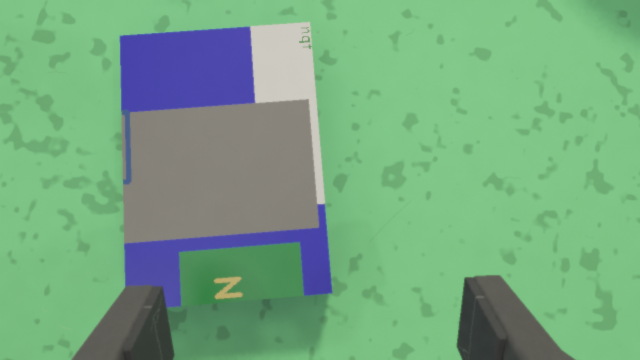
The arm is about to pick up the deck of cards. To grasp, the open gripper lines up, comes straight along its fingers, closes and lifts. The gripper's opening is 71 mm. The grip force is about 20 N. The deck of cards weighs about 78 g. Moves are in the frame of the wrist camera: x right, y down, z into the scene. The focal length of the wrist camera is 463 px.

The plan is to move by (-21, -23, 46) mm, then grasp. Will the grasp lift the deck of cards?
No
